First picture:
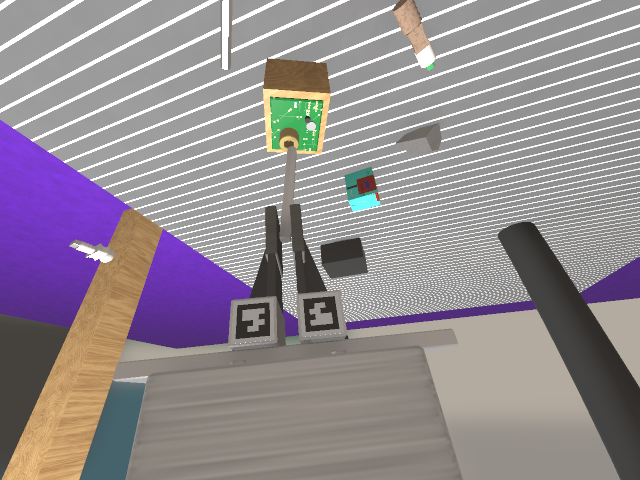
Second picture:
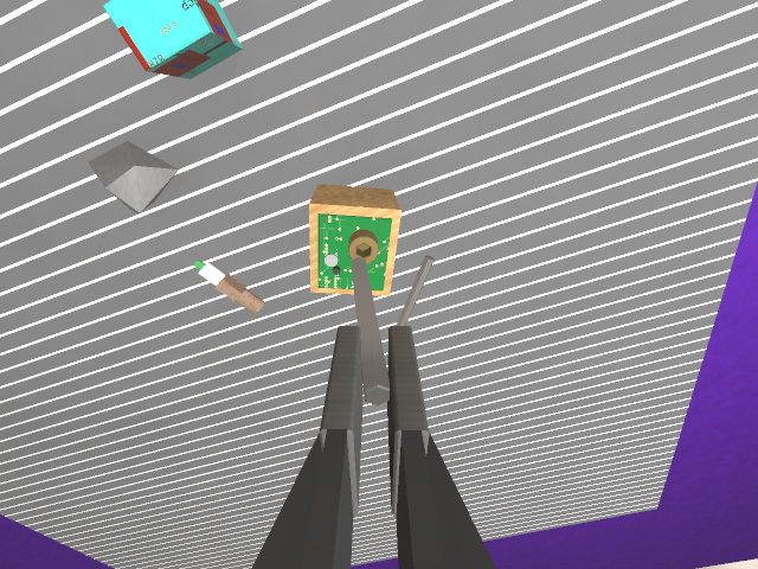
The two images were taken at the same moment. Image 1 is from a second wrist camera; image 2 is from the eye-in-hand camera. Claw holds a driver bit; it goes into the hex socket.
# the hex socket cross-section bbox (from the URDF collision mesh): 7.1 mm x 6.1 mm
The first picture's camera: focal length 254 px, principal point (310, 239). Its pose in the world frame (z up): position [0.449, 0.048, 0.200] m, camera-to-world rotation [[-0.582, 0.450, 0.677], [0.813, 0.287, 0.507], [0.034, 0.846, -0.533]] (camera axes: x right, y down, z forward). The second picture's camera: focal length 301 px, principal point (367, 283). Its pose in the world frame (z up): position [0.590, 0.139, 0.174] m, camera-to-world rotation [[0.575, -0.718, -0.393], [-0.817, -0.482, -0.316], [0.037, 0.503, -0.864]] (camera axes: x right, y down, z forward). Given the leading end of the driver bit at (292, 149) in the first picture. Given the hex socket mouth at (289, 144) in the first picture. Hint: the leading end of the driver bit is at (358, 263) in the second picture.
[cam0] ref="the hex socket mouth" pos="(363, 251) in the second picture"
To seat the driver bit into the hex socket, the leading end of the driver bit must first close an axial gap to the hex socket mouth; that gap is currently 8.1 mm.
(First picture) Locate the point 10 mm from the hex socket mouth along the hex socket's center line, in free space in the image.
(288, 154)

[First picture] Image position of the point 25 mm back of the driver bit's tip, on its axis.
(290, 177)

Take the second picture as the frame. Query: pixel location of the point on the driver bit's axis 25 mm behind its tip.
(362, 293)

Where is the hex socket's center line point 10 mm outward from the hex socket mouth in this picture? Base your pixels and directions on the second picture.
(364, 261)

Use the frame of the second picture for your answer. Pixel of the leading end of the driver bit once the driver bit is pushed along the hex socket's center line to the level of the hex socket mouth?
(358, 255)

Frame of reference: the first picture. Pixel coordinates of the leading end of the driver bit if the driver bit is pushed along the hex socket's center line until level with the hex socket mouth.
(292, 141)

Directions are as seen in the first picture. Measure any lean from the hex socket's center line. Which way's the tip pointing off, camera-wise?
Toward the camera.

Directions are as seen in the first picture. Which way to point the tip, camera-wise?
Away from the camera.

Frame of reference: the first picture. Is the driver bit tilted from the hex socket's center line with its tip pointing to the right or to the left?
right

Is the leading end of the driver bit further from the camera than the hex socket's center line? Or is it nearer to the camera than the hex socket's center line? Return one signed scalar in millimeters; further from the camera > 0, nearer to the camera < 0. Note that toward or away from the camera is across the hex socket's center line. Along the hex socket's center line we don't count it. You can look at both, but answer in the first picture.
-2.3

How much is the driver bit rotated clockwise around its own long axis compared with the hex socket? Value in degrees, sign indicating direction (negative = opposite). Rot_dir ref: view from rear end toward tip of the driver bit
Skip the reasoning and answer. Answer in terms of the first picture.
-5

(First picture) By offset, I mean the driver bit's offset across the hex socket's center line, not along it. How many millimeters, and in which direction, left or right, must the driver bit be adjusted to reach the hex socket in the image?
2.2 mm, left

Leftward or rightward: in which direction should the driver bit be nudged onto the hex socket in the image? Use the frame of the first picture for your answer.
Leftward

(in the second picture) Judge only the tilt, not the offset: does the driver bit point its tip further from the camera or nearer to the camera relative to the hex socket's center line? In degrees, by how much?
1° further
